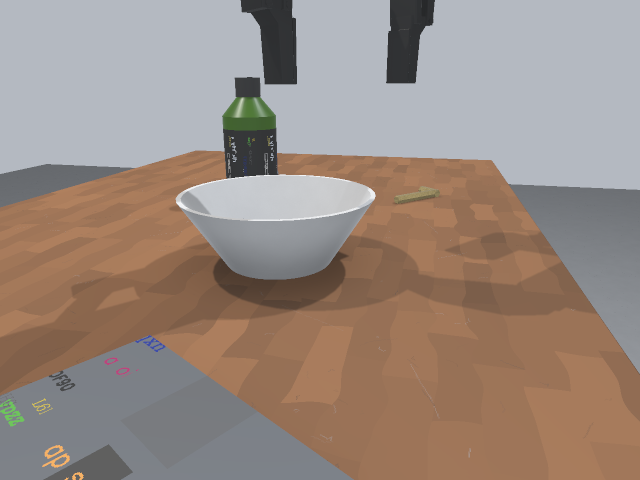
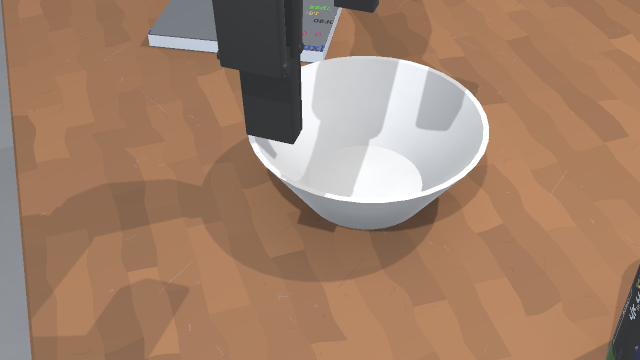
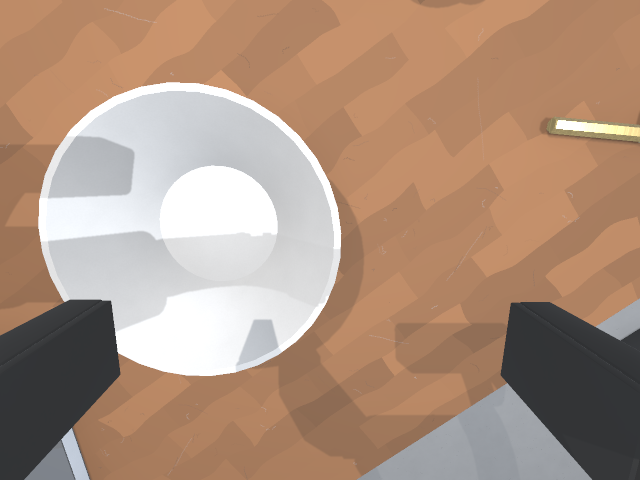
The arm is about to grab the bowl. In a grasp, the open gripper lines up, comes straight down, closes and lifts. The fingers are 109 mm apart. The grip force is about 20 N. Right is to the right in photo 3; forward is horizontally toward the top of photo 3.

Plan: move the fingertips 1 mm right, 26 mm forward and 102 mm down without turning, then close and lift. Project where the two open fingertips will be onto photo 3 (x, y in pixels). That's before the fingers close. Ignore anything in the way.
(215, 204) and (412, 206)

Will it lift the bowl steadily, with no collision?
No.

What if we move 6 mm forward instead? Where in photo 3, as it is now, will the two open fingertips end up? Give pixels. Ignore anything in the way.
(114, 318) and (506, 320)

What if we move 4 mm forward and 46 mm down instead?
(179, 272) and (445, 274)

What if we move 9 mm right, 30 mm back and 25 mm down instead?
(189, 379) and (482, 379)
